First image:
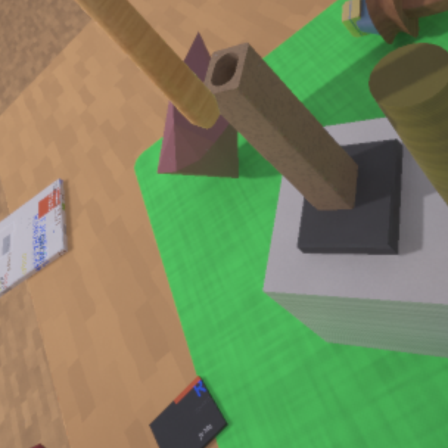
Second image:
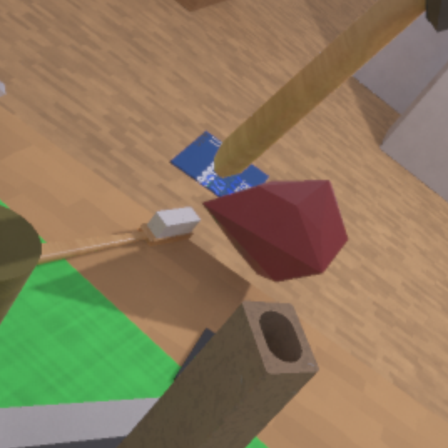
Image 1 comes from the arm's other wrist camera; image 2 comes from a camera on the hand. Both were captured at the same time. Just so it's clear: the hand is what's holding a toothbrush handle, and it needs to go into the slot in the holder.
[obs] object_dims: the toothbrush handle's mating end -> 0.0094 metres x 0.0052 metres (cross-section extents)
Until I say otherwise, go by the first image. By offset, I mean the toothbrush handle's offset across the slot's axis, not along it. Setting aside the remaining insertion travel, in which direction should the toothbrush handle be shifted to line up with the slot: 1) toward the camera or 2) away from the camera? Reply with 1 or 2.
2
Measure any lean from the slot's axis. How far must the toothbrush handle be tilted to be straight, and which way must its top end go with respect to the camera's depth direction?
9 degrees, top end toward the camera
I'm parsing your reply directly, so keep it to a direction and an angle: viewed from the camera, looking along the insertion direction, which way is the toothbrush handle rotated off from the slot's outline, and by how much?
clockwise 10°
